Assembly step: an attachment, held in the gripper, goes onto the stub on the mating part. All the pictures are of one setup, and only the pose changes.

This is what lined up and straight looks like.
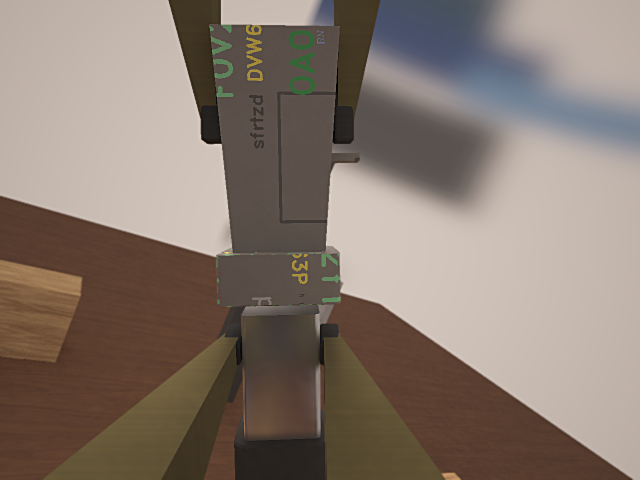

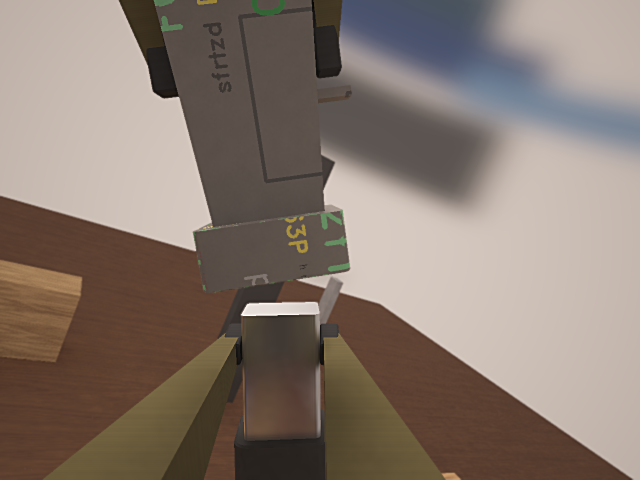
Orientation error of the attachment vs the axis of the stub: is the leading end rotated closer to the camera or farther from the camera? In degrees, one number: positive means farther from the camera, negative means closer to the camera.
+4
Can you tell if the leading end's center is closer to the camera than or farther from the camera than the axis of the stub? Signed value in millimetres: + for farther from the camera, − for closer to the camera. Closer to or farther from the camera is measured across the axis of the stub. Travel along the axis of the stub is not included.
-18.5
